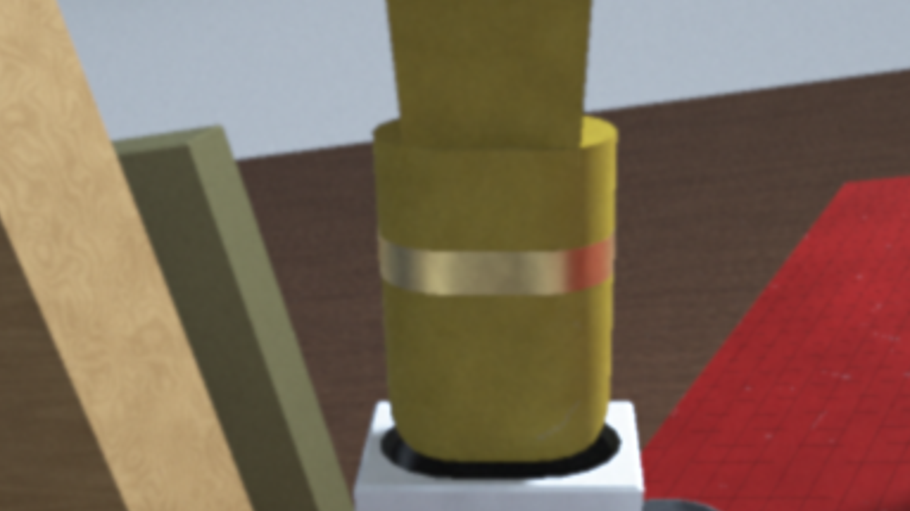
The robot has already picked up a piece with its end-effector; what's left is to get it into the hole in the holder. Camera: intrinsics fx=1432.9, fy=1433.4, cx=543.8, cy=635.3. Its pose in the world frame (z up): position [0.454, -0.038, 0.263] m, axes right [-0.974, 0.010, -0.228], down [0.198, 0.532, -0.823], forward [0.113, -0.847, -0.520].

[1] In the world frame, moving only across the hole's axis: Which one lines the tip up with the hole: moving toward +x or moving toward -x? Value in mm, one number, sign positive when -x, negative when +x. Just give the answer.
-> +0.1
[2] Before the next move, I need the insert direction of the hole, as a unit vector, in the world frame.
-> [0.23, 0.00, -0.97]
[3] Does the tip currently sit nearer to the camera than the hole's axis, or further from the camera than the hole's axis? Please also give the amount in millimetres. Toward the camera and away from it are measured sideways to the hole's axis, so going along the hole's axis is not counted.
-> 0.1 mm further
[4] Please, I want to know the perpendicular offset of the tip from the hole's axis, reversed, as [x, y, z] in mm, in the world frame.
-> [-0.1, 0.1, 0.0]
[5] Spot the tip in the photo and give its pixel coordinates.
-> x=499, y=432
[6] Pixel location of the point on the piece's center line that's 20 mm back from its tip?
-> x=495, y=192
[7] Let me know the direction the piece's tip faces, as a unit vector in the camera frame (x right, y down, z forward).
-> [0.00, 0.85, 0.53]
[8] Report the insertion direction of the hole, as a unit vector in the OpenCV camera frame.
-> [0.00, 0.85, 0.53]
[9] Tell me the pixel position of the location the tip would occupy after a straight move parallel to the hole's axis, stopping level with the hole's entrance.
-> x=499, y=441
